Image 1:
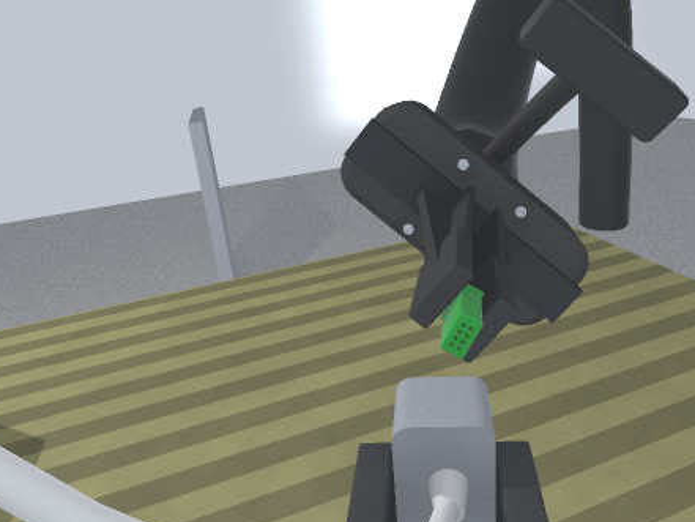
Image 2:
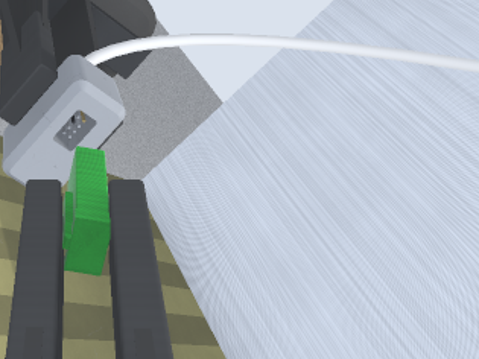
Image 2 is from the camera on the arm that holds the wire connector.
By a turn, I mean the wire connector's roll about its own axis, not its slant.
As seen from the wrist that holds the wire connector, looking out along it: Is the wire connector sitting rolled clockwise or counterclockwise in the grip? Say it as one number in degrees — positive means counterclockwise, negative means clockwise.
-12
